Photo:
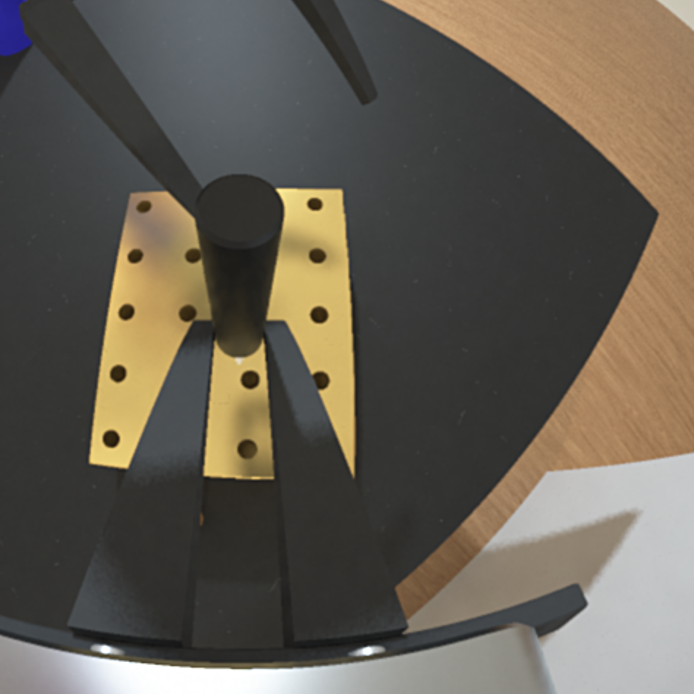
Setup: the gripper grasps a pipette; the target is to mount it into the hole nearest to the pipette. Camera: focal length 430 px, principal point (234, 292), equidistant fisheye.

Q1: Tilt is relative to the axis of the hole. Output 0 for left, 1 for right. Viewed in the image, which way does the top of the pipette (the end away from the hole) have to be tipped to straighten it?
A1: 0
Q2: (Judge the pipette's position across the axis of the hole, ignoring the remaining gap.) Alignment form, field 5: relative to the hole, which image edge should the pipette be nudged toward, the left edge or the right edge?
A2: Right edge
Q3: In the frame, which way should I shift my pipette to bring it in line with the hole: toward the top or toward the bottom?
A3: top
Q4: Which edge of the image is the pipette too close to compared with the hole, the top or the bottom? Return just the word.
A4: bottom
